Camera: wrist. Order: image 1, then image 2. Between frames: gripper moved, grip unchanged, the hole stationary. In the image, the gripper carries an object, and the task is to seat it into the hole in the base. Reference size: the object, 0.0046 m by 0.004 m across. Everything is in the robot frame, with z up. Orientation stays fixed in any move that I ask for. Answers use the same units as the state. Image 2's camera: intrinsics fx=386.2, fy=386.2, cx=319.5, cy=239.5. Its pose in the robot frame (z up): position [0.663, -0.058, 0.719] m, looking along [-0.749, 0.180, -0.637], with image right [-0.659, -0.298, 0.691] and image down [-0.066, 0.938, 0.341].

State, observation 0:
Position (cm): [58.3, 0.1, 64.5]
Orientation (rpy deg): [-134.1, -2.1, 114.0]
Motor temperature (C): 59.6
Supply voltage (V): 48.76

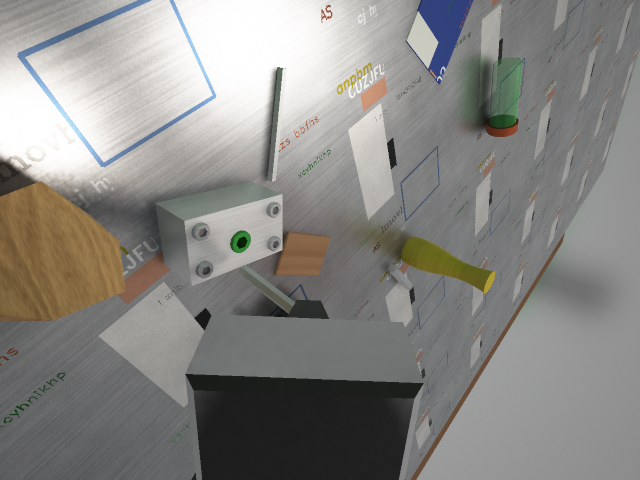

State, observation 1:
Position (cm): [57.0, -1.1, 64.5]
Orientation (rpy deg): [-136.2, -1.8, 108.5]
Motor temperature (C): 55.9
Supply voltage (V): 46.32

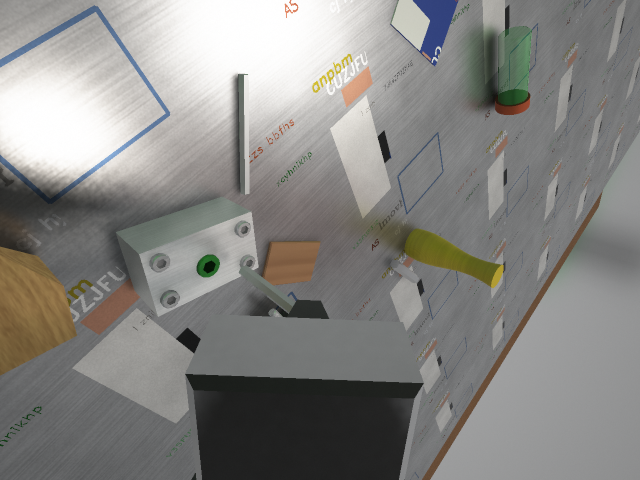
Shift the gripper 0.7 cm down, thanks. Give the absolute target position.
[57.0, -1.1, 63.8]
